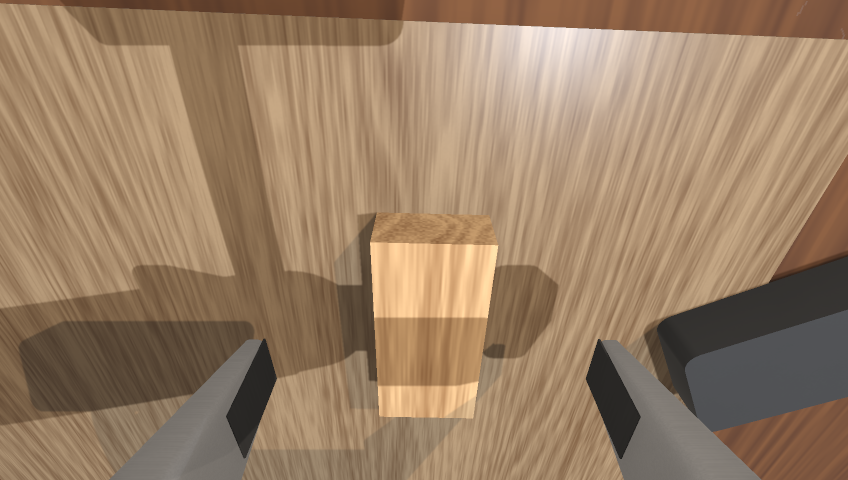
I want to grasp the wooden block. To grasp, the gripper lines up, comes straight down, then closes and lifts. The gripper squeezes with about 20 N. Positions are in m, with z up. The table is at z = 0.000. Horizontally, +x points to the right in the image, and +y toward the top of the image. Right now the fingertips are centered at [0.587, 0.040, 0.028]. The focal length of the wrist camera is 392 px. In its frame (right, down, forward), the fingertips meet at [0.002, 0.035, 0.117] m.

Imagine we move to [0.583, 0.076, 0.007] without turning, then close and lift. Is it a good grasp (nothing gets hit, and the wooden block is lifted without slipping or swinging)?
Yes.

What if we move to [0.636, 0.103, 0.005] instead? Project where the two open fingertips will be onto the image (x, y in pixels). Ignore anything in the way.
[438, 124] and [800, 124]
